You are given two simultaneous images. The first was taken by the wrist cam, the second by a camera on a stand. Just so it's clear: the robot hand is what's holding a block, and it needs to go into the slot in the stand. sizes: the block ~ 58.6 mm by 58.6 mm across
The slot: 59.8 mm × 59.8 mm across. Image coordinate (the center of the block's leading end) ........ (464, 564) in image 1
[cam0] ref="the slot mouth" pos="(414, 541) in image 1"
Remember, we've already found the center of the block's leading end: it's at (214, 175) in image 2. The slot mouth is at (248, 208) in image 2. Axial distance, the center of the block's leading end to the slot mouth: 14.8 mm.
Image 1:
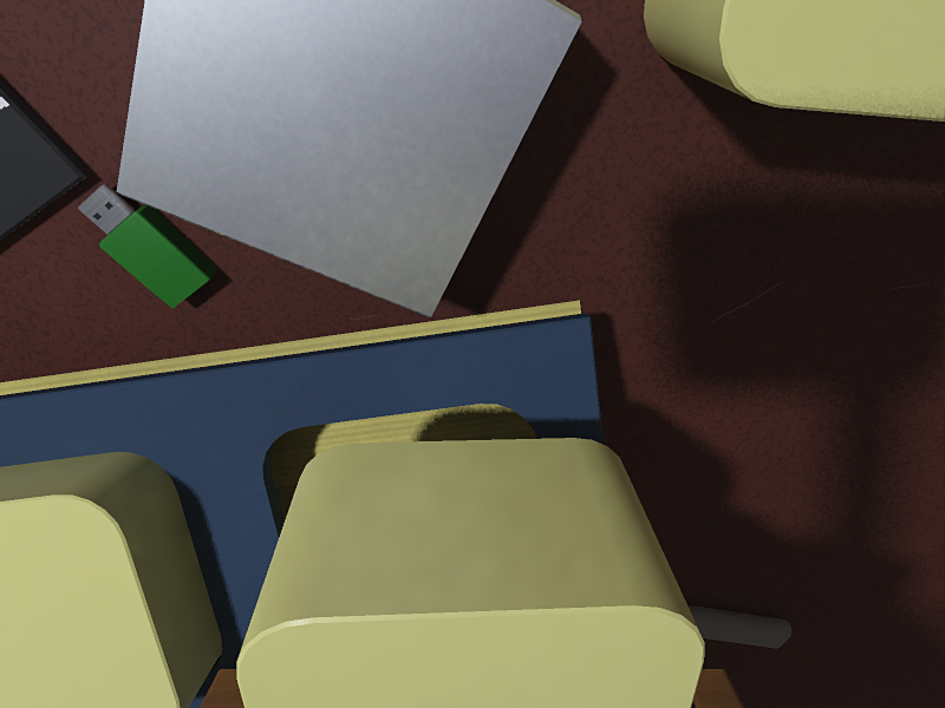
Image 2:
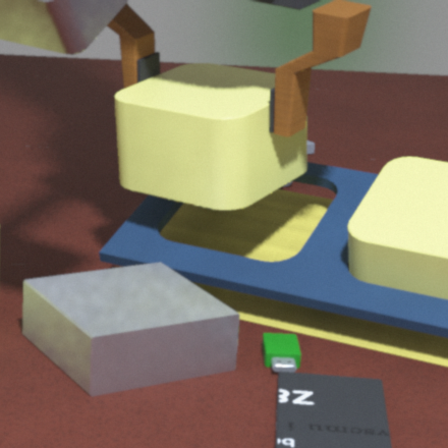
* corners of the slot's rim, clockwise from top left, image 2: (212, 157), (345, 181), (289, 266), (147, 236)
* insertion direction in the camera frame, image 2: [0.06, 0.81, 0.59]
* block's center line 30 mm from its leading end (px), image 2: (212, 102)
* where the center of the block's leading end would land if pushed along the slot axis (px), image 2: (217, 206)

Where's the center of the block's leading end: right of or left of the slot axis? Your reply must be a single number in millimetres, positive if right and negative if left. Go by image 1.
10.9

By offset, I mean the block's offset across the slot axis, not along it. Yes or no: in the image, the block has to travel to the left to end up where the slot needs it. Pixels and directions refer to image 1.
Yes
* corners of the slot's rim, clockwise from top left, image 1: (251, 433), (532, 396), (564, 641), (312, 667)

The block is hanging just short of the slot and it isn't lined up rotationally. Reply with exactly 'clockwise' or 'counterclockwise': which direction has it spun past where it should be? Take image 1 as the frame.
clockwise

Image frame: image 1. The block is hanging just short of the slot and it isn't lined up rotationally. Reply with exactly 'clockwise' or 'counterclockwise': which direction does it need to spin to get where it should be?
counterclockwise
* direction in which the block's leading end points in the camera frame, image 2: [0.02, 0.92, 0.40]

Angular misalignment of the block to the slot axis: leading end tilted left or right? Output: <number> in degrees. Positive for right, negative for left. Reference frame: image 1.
-6

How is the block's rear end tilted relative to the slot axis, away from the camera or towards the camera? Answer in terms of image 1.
away

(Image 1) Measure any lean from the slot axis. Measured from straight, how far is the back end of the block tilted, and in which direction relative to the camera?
11°, away from the camera

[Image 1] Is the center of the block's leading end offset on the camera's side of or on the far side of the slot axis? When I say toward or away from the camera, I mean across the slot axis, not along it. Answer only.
camera's side

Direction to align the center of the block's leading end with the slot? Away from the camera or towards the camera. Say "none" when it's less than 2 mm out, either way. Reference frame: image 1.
away
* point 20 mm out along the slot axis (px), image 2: (245, 166)

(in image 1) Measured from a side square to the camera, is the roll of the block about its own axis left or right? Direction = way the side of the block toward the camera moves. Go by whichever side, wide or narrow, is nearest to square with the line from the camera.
right
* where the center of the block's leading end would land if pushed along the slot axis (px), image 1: (467, 523)
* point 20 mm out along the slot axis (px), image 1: (401, 601)
